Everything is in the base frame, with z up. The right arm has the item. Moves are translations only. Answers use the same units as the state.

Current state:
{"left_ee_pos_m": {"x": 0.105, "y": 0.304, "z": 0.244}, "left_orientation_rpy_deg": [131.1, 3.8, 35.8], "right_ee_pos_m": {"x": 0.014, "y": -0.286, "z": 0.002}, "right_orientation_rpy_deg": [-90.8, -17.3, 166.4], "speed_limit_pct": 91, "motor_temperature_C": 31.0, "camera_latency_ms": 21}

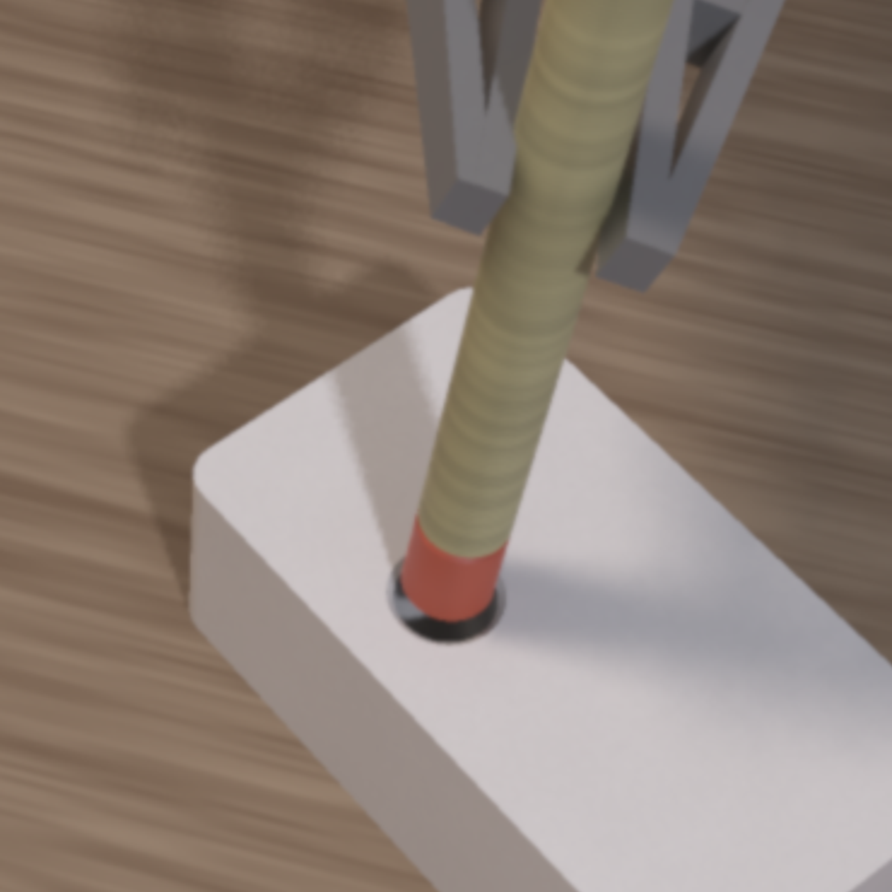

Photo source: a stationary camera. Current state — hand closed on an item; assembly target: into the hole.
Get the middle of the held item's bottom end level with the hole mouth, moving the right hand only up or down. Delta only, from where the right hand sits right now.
{"x": 0.000, "y": 0.000, "z": -0.001}
